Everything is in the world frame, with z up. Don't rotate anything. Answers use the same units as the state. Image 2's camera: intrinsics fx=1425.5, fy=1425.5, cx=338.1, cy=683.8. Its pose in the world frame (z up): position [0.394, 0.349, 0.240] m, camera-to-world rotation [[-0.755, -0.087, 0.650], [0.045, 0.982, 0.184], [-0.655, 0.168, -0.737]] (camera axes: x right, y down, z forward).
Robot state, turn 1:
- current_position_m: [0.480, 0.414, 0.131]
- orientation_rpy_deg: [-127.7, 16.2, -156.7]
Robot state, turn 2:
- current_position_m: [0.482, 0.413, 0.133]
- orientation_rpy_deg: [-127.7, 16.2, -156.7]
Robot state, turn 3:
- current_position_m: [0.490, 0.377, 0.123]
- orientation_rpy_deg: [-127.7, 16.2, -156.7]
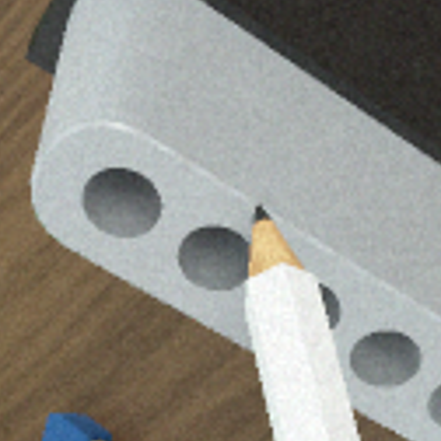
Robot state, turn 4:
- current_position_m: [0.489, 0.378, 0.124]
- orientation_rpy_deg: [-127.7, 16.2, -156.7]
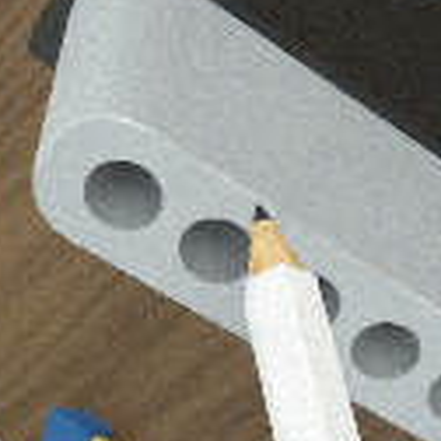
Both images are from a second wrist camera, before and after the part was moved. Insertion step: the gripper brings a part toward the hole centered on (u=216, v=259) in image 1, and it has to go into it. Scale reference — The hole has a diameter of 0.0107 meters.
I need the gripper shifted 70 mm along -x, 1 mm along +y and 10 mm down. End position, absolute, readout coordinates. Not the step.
[0.419, 0.379, 0.114]

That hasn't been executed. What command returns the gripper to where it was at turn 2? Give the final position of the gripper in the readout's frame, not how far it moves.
[0.482, 0.413, 0.133]
